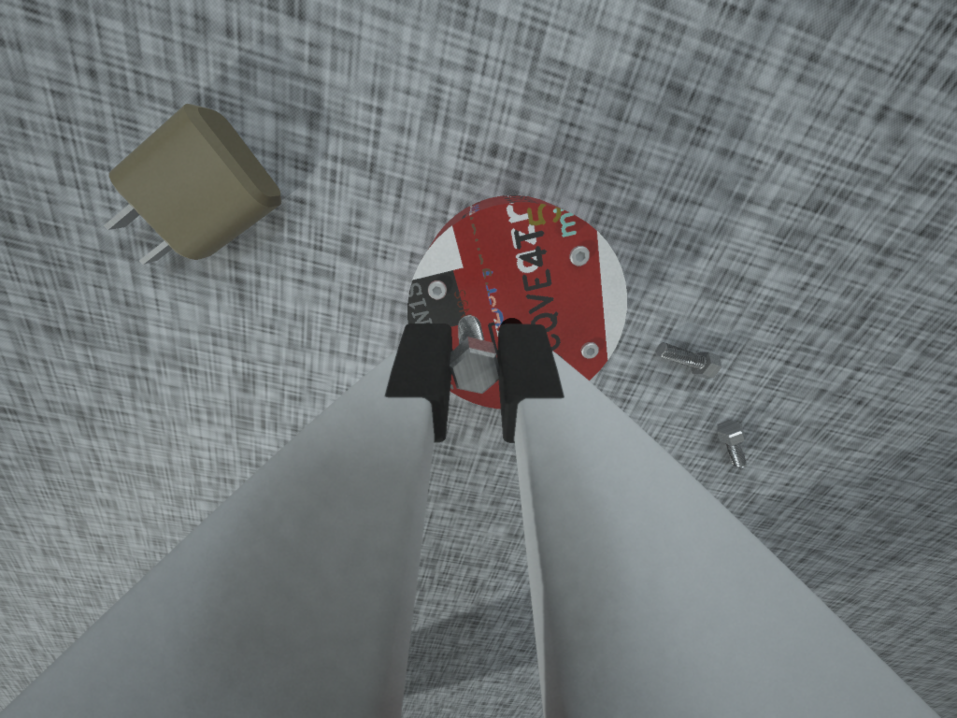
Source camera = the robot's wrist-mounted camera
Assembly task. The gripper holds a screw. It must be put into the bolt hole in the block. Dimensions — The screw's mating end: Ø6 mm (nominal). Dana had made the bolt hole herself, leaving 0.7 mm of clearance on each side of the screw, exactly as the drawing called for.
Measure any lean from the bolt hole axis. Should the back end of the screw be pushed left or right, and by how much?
Left, 4°

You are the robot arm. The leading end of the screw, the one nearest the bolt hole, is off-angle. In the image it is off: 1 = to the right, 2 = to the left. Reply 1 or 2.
2

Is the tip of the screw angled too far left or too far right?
Too far left

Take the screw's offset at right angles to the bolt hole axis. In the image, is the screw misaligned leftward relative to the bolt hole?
Yes

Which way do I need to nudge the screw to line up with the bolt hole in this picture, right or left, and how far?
Right, 12 mm

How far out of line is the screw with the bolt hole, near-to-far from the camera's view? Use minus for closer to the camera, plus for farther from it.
-10 mm

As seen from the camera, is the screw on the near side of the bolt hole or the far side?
near

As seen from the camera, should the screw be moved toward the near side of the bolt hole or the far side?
far
